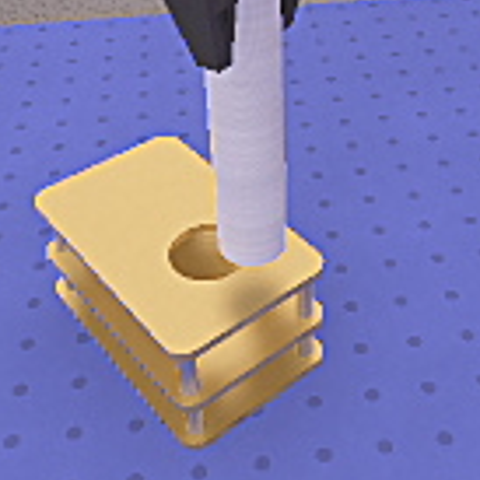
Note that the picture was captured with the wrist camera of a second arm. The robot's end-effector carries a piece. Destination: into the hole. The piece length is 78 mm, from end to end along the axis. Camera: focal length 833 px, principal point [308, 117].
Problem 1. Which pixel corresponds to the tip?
[252, 243]
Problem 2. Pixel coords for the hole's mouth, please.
[208, 251]
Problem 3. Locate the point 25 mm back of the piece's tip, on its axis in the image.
[248, 166]
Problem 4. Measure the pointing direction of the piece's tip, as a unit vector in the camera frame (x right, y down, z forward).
[0.00, 0.85, 0.53]
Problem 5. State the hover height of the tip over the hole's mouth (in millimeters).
11.4
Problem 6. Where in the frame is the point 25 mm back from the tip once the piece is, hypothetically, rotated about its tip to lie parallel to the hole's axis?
[248, 169]
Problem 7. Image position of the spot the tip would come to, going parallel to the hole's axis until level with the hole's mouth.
[254, 273]
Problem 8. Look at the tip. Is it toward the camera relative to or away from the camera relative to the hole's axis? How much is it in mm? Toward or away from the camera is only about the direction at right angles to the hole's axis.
10.3 mm toward
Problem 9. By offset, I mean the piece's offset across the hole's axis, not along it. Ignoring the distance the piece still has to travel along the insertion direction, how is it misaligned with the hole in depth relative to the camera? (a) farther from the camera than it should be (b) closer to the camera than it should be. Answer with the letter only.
b
